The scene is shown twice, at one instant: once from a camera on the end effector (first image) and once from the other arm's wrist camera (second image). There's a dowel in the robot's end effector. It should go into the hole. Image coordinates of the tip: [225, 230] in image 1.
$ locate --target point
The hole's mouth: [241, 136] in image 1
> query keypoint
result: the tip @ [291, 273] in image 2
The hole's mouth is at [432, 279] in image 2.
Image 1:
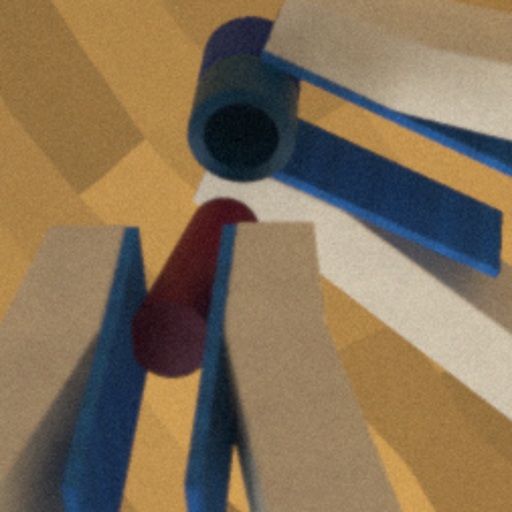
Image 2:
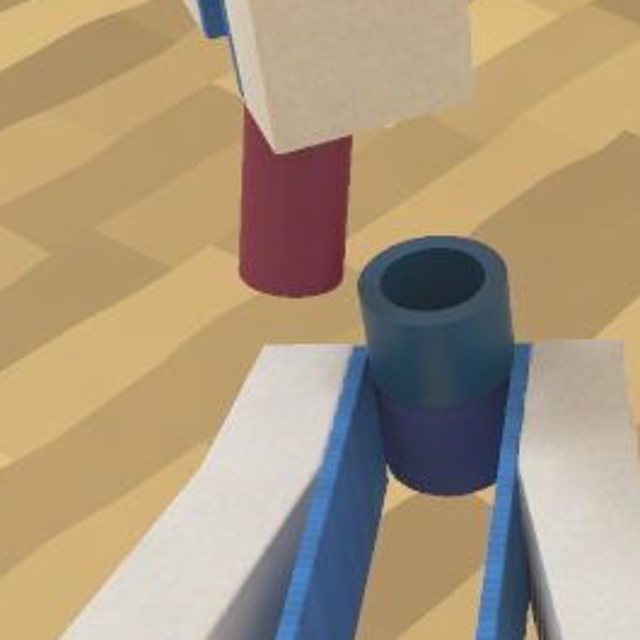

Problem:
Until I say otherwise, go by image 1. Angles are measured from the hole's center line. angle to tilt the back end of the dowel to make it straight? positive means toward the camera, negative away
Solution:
-12°
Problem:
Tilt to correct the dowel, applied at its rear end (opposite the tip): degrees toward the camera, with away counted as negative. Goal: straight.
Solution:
-12°
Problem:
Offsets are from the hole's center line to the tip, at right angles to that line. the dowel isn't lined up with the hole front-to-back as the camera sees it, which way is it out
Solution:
back, away from the camera
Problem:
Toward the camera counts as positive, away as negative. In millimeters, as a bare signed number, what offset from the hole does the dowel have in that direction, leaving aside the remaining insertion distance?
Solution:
-12.9
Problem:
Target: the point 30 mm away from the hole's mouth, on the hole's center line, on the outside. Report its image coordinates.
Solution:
[221, 265]
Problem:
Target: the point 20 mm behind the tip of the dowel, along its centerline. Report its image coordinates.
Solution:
[196, 287]
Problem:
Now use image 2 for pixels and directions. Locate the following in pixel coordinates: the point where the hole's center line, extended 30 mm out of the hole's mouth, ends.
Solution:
[395, 1]
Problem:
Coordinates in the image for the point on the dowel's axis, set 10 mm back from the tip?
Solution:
[296, 176]
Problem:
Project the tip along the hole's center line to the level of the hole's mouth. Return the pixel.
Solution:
[296, 301]
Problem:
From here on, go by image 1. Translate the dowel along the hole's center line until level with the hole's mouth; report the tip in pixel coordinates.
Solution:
[227, 216]
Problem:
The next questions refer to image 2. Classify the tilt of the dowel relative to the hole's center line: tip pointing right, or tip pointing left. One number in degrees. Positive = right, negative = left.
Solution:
-11
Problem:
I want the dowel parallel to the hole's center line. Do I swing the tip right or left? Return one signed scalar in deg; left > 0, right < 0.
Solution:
-11
